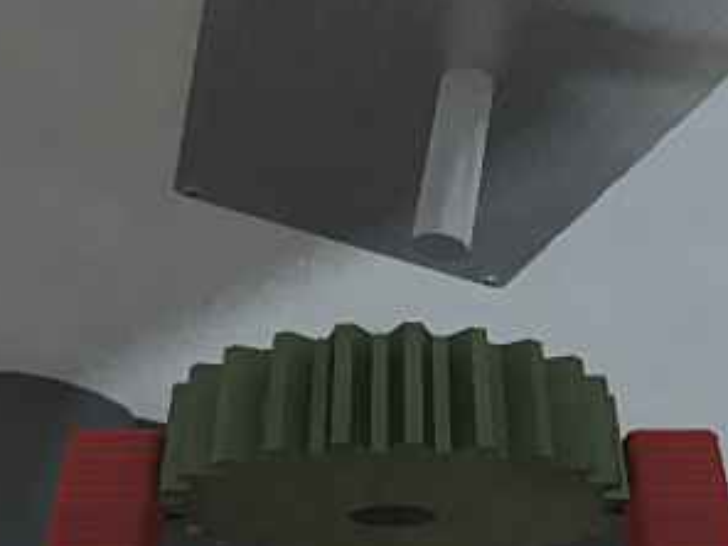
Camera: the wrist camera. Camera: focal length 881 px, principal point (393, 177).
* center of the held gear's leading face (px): (392, 416)
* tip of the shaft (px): (439, 247)
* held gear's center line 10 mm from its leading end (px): (392, 498)
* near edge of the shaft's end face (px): (442, 233)
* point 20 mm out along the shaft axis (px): (421, 356)
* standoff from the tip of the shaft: 37.6 mm
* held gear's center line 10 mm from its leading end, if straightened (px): (377, 497)
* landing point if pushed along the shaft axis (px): (437, 170)
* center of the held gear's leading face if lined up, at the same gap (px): (402, 467)
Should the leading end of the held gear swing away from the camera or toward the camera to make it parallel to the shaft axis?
toward
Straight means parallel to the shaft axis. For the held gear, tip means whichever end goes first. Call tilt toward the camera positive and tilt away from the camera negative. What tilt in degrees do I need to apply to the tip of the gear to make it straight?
+3°
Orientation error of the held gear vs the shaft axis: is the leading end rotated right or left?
left
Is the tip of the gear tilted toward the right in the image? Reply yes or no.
no
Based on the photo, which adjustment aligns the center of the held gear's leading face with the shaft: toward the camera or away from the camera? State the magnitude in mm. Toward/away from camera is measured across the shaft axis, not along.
24.3 mm away
